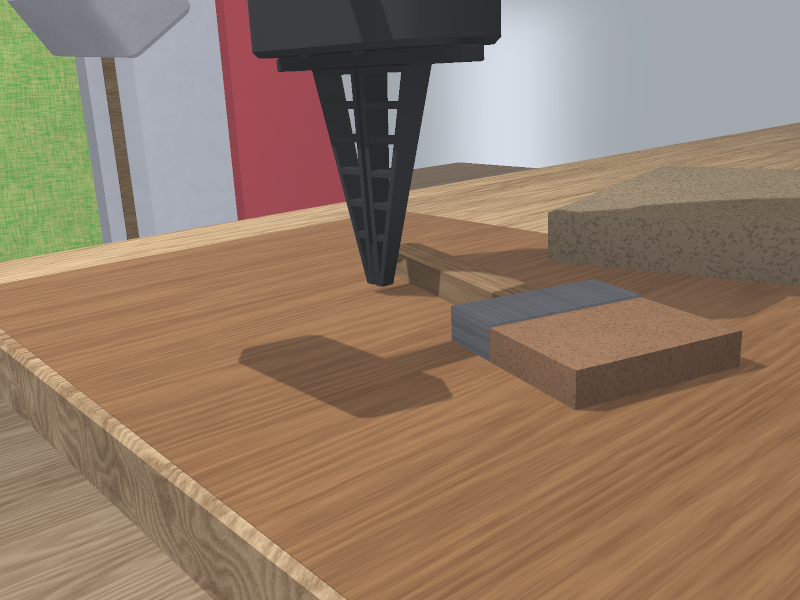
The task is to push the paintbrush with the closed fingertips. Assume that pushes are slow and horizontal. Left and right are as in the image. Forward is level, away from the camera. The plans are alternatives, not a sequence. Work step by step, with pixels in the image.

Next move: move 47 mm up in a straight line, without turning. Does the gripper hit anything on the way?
Path of the gripper's tip: [380, 283] to [374, 176]
Height above the table: 4 mm to 51 mm
Nothing is in the way.
Answer: No

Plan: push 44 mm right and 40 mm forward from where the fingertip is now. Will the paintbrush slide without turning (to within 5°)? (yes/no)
Center of mass: [532, 312]
Path: [380, 283] to [471, 258]
Looking along the push, its line passes 82 mm left of the center of mass.
Pushing on the left turns it clockwise.
Answer: no
